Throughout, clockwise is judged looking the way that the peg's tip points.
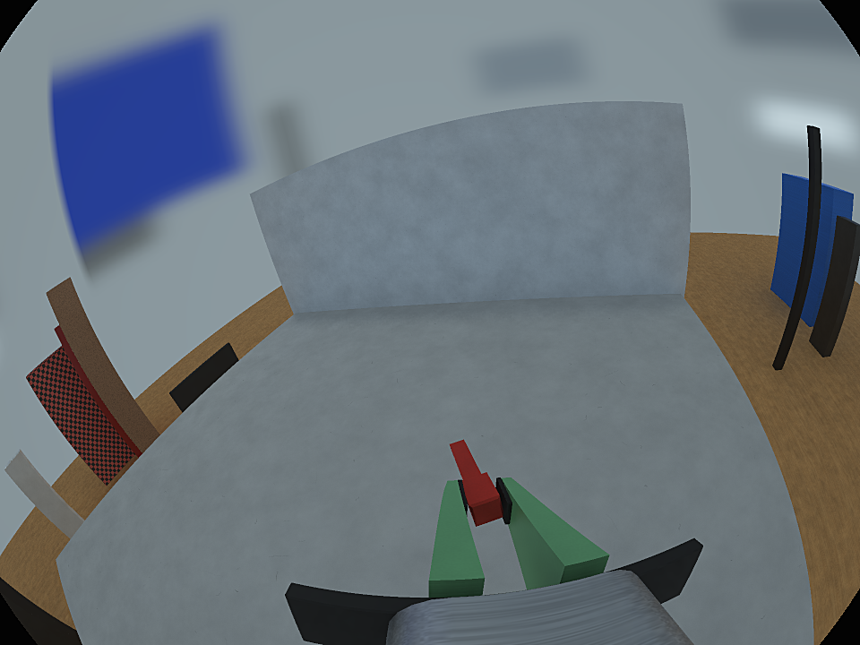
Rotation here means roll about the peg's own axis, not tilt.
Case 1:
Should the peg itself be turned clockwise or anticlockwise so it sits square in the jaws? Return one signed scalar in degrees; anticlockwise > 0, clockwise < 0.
-16
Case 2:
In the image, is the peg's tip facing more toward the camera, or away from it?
away
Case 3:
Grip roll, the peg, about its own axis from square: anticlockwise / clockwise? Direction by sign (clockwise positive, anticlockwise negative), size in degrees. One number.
-16
